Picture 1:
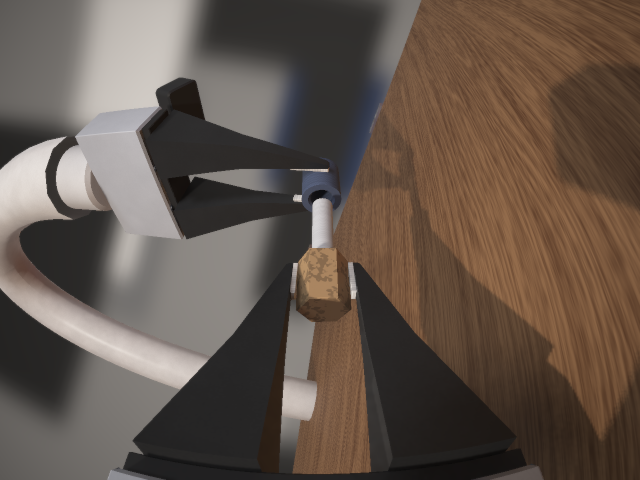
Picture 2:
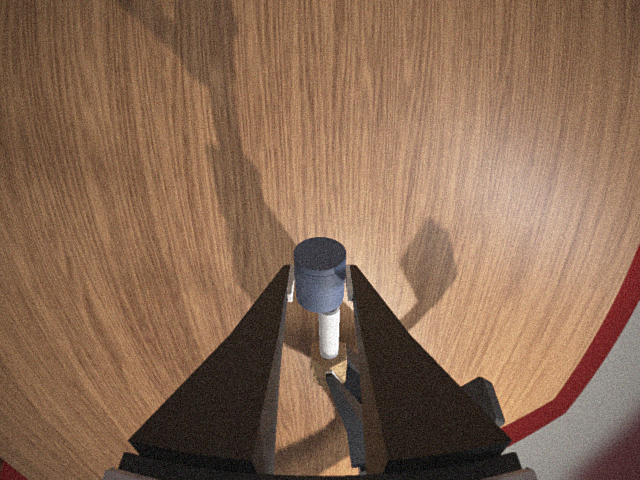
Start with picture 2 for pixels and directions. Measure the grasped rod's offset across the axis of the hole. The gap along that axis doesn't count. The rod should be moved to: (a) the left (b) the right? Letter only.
a
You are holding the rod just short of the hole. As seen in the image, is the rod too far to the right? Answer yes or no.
Yes
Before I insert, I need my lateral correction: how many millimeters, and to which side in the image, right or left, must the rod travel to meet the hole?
4 mm, left
